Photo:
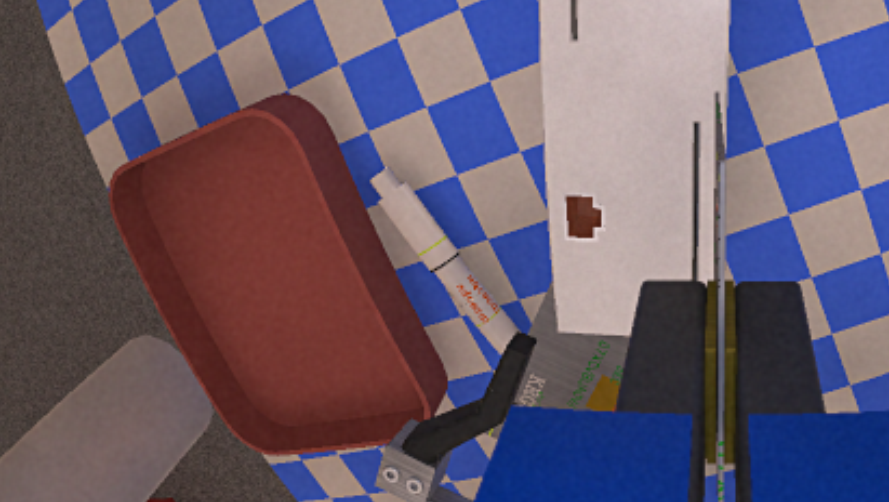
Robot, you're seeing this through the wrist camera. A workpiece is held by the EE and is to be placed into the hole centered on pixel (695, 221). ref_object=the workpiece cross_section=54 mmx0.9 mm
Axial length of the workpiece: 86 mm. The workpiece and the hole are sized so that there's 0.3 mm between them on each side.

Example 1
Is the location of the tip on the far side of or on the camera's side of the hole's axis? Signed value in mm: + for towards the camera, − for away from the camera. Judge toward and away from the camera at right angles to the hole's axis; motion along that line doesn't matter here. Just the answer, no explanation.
10
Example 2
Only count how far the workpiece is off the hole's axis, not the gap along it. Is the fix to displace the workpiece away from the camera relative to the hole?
Yes
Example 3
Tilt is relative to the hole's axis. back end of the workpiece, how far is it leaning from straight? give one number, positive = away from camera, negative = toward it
-8°
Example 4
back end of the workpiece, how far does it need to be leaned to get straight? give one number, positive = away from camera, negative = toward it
+8°
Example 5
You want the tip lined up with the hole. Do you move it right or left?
left
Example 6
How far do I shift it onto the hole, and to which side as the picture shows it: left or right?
5 mm to the left
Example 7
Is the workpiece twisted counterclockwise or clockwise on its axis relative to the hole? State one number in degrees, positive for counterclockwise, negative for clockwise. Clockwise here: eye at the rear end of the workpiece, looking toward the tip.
1
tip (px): (716, 198)
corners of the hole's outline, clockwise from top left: (693, 126), (699, 126), (697, 306), (692, 305)
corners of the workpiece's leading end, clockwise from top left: (714, 97), (718, 97), (717, 293), (713, 293)
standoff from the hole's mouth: 9 mm
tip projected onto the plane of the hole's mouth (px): (716, 186)
